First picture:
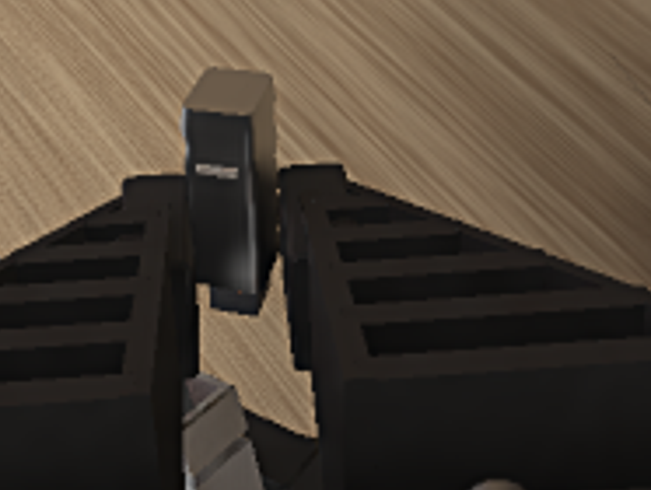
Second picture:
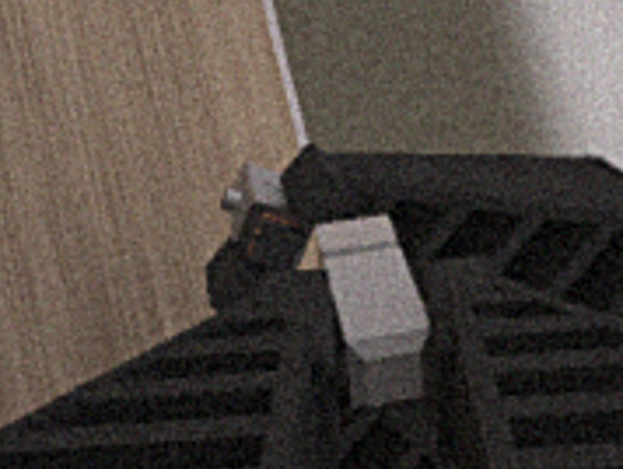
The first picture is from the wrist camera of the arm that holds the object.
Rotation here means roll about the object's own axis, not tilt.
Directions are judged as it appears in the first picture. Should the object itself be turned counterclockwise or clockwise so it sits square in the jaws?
counterclockwise

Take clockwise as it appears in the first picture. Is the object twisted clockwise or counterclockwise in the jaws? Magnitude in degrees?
19.5° clockwise

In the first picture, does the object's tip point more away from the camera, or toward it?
away
